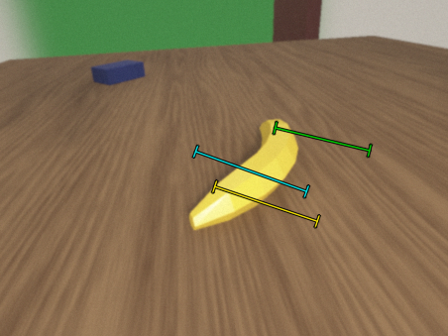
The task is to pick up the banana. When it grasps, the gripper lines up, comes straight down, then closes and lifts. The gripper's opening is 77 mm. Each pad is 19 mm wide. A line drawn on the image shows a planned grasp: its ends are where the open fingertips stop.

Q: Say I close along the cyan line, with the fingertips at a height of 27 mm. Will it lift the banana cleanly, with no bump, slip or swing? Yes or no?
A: No
